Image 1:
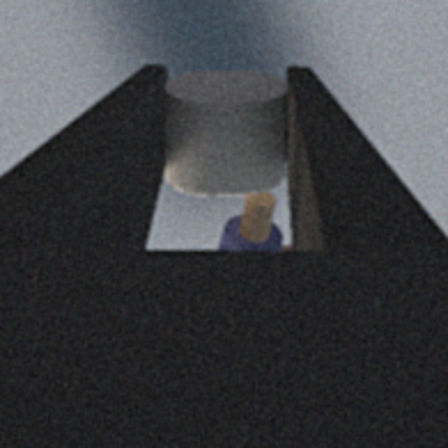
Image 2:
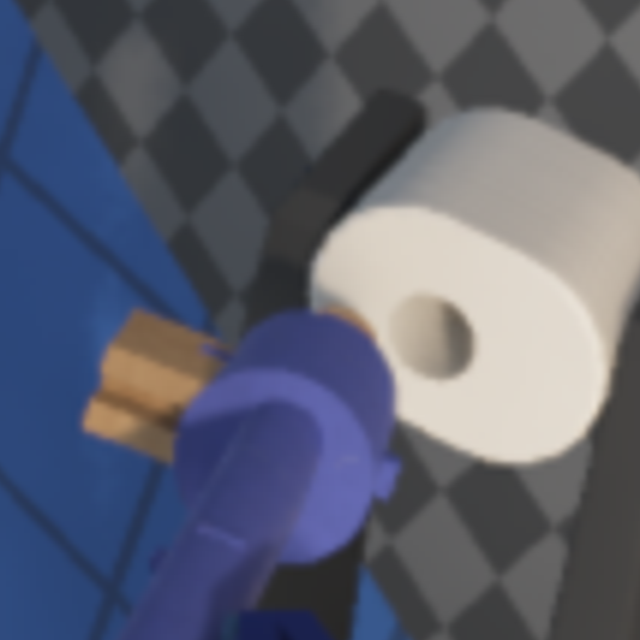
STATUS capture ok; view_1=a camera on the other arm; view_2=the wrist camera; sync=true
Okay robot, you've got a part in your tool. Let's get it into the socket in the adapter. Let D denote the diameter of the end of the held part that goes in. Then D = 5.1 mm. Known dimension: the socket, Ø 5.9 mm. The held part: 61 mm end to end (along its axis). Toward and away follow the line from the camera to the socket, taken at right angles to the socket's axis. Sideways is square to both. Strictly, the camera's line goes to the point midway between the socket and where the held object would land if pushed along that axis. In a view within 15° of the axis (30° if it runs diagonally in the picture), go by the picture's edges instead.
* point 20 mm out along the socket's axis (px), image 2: [299, 500]
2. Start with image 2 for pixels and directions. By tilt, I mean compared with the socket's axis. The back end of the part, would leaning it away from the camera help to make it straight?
Yes
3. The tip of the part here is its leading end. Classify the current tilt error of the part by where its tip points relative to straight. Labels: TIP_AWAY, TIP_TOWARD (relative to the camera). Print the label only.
TIP_AWAY
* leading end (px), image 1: [261, 198]
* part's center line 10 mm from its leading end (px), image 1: [250, 246]
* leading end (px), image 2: [338, 343]
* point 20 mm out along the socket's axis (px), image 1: [231, 283]
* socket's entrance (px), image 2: [431, 337]
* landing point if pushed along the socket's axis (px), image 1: [262, 180]
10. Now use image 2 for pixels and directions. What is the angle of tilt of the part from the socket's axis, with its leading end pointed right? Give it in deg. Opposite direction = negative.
-6
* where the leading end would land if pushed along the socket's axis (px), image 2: [359, 320]
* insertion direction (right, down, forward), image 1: [0.03, -0.95, -0.30]
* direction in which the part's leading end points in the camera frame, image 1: [0.20, -0.89, -0.41]
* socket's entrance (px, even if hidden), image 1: [233, 177]
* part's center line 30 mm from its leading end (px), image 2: [213, 577]
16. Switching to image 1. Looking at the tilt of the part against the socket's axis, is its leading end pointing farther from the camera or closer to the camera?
closer
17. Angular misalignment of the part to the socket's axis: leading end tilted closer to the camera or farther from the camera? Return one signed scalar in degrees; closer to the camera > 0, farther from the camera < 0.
7
